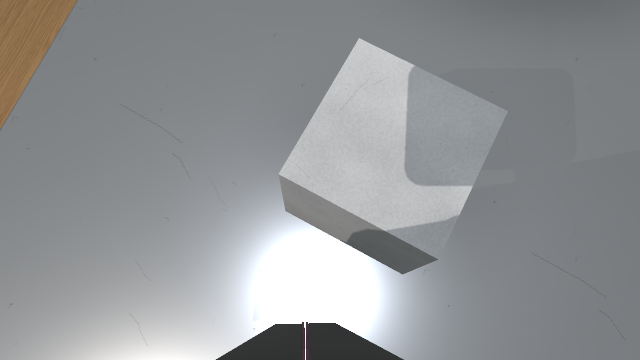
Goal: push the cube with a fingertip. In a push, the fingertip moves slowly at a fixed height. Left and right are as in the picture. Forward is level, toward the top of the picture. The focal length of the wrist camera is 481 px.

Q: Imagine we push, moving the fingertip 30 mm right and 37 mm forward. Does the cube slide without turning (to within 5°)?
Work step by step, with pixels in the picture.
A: The push goes from (305, 330) to (395, 214).
In the picture, it goes mostly up.
The center of mass is at (382, 167).
The push's line passes right of the center of mass.
Pushing up, right of the center of mass, turns it counterclockwise.
Answer: No
